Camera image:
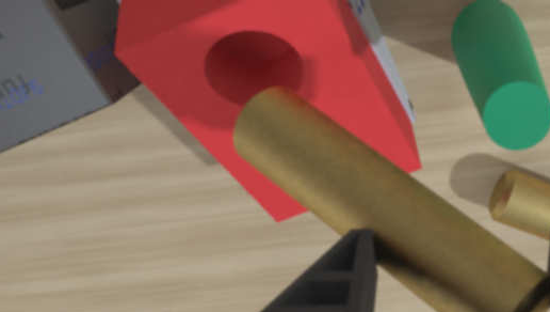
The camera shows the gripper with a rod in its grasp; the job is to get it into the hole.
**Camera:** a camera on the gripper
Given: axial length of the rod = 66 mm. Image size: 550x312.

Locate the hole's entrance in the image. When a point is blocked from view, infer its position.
(255, 71)

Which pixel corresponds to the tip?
(260, 119)

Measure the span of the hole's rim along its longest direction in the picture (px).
101 px

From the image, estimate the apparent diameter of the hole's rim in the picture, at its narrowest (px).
77 px

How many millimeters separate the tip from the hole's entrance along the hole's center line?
17.4 mm

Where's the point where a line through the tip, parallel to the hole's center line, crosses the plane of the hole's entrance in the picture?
(257, 60)

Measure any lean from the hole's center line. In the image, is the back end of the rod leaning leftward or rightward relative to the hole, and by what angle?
Rightward, 38°

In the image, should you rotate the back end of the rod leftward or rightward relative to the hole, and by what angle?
Leftward, 38°

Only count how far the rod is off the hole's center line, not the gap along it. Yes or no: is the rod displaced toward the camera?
Yes

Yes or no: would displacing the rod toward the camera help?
No
